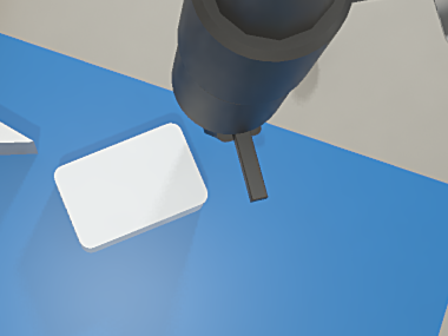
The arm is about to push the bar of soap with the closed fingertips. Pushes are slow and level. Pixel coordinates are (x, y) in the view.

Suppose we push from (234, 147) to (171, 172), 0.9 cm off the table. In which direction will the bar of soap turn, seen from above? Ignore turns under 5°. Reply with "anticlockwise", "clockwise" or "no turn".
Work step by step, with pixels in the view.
In the view, it goes mostly left.
The center of mass is at (130, 189).
The push's line passes through the center of mass.
Pushing left, through the center of mass, slides it with almost no turn.
Answer: no turn
